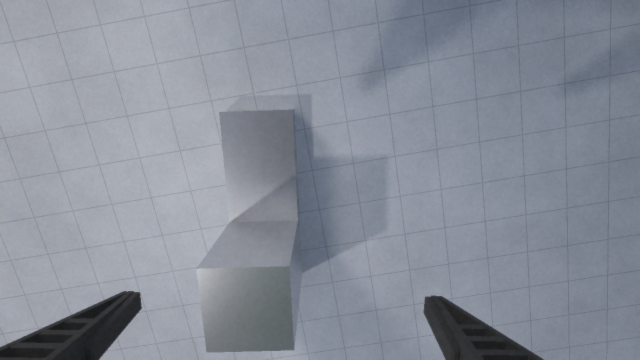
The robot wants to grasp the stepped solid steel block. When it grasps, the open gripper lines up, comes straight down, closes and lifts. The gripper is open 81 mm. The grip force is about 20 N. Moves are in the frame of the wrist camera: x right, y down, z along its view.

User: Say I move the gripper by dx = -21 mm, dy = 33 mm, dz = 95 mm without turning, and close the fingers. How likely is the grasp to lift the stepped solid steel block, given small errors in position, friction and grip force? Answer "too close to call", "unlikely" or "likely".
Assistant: too close to call

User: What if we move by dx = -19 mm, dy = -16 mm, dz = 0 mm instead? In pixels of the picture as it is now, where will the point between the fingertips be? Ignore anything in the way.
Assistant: (215, 247)

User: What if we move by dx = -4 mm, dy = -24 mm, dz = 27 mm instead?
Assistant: (280, 209)

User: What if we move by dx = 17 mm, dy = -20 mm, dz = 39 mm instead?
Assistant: (335, 219)

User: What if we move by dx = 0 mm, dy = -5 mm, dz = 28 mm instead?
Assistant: (290, 261)

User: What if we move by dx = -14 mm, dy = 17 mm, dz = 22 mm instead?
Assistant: (249, 330)
